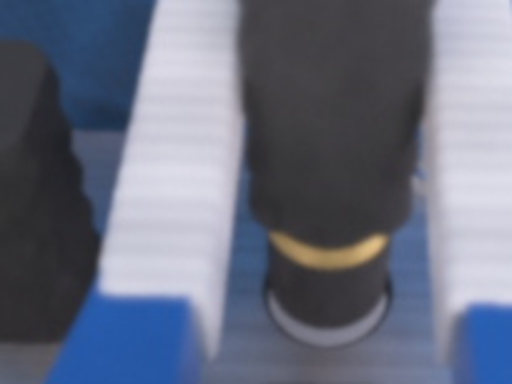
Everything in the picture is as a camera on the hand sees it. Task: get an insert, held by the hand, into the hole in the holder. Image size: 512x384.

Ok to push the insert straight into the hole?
Yes. It's lined up and straight, so push it straight in.
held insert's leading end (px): (327, 278)
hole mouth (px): (327, 287)
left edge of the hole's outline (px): (267, 286)
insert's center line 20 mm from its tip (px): (331, 156)
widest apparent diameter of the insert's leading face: 112 px
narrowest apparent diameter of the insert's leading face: 99 px
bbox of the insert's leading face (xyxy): [271, 230, 383, 330]
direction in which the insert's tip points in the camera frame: [-0.03, 0.72, 0.70]
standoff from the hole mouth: 2 mm
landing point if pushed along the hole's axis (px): (327, 287)
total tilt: 0°
